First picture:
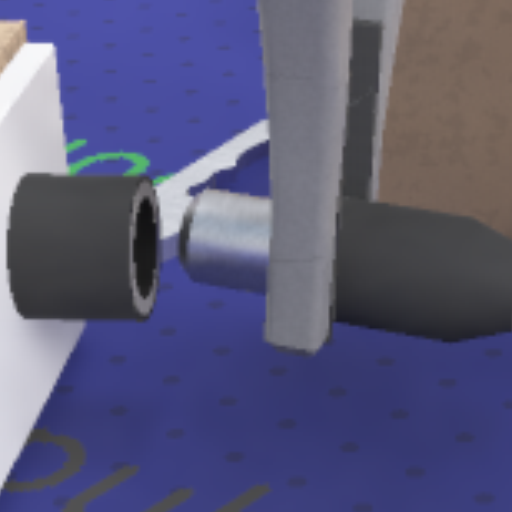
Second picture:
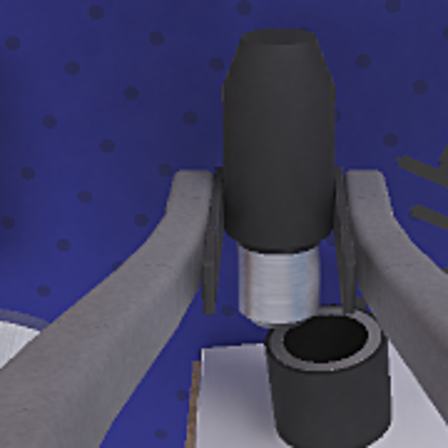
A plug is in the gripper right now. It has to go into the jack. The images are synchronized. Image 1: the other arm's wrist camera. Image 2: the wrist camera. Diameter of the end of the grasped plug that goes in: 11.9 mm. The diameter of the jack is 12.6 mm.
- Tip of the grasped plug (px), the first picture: (187, 233)
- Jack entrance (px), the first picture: (145, 247)
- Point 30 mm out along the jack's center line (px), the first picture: (390, 251)
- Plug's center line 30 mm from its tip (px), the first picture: (424, 273)
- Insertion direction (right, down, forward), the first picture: [-0.97, 0.00, 0.26]
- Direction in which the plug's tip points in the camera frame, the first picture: [-0.94, -0.15, 0.30]
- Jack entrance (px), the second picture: (325, 338)
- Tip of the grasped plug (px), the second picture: (278, 315)
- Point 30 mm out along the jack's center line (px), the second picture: (306, 154)
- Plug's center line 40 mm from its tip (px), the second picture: (278, 47)
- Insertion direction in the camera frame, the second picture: [0.10, 0.89, 0.44]
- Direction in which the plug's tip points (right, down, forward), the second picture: [0.00, 0.94, 0.33]
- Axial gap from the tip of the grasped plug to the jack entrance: 4.0 mm
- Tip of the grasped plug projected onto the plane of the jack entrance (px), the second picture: (281, 338)
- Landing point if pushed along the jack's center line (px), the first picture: (156, 232)
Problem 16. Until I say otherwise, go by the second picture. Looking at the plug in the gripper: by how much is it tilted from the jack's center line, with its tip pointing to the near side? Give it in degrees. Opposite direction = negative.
7
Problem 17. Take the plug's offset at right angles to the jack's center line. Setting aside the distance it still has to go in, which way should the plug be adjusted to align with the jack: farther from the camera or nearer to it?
Nearer
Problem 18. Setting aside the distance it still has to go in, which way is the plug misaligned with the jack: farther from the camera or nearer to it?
Farther
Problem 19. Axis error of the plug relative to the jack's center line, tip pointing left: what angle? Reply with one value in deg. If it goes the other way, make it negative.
6
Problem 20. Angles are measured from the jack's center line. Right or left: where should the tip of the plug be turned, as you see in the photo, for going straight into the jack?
right
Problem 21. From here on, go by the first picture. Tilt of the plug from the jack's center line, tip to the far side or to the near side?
Far side
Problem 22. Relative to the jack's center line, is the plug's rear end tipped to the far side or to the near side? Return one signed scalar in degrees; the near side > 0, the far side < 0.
2
